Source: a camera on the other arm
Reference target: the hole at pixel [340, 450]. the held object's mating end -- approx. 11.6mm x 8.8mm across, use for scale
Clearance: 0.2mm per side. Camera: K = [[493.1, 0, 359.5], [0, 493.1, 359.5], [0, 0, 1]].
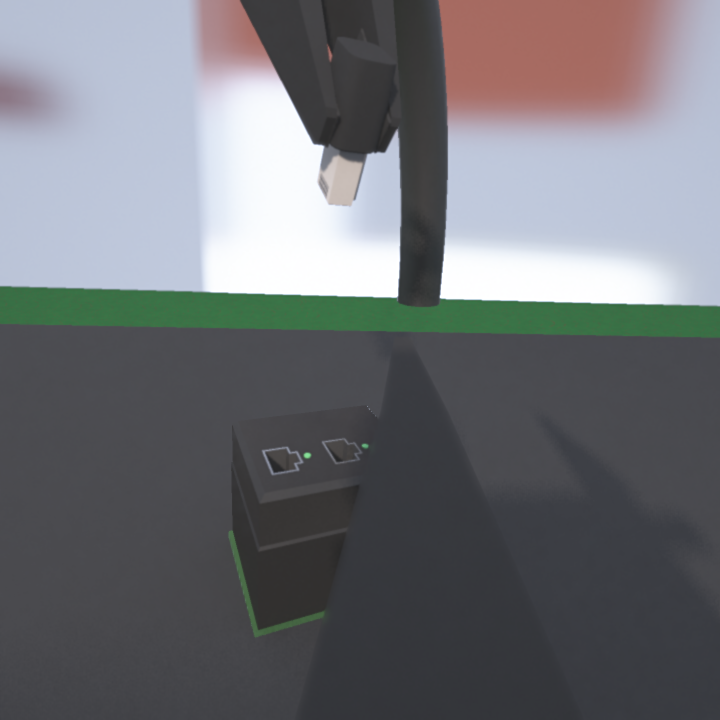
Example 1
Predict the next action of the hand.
Swing the held object's tail end 10 degrees left and 22 degrees away from the camera, pivoting on its tip. Move the held object 6.8 mm right and 5.1 mm toward the camera. Then push it straight in.
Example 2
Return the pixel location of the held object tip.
(333, 194)
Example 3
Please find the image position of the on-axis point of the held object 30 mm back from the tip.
(361, 73)
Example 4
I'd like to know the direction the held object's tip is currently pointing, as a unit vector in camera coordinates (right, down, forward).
[-0.25, 0.69, 0.68]
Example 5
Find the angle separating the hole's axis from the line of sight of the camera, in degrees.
58 degrees
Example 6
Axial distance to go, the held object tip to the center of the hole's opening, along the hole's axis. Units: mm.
76.5 mm
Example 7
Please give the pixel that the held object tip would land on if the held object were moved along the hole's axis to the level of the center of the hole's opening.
(319, 440)
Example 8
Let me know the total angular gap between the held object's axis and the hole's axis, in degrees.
24 degrees
